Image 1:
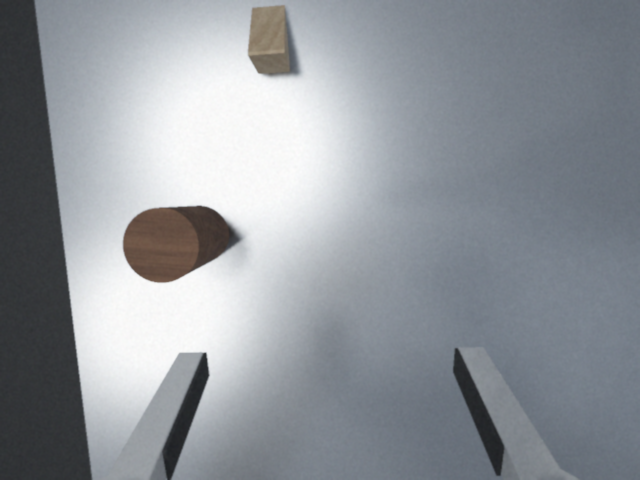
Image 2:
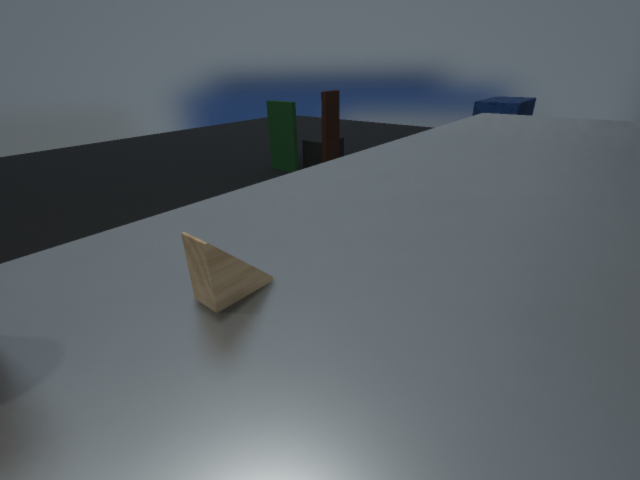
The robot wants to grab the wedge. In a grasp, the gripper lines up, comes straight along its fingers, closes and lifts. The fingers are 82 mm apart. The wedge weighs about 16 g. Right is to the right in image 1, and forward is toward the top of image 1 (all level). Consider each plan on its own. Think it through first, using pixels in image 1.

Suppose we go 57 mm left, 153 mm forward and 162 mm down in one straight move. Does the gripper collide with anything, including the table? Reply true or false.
Path of the gripper's tip: (330, 361) to (241, 44)
Height above the table: 198 mm to 37 mm
Nothing is in the way.
Answer: false

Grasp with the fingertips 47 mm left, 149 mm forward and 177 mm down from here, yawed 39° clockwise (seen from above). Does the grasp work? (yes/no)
Open fingertips: (211, 20) and (307, 96)
Their height above the table: 21 mm
Way in: clear.
The fingers overlap it by 25 mm from their tips.
They meet a corner or a slope.
That's too steep for friction to hold.
Answer: no

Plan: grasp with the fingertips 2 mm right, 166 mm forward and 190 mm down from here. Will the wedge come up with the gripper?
Open fingertips: (273, 39) and (391, 35)
Their height above the table: 9 mm
Way in: a finger hits the wedge at (266, 44).
Answer: No
